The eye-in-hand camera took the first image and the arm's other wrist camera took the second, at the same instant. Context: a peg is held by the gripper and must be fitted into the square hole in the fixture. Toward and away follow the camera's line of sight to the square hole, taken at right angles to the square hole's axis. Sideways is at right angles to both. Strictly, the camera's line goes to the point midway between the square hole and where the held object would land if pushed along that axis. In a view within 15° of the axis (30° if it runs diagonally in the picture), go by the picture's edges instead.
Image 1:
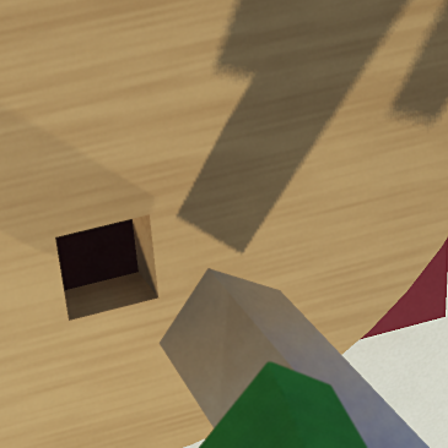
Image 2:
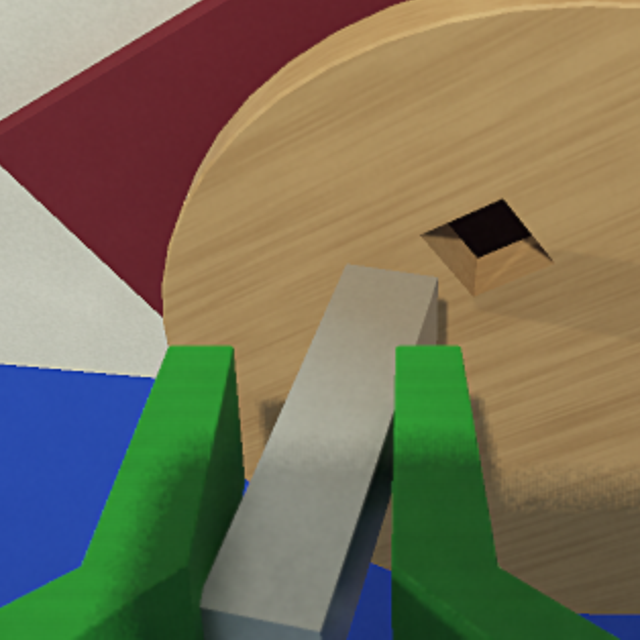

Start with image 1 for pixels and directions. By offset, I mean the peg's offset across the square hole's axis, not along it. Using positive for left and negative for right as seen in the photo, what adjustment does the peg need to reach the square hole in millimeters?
+7 mm

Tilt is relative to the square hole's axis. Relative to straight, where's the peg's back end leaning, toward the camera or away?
It's leaning away from the camera.

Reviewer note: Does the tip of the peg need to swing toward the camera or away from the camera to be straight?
The tip needs to swing 8° away from the camera.

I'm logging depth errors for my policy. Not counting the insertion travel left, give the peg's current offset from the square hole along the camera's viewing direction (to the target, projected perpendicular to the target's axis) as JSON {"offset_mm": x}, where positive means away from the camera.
{"offset_mm": 9}

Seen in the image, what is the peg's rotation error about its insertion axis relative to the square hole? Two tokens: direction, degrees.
clockwise 34
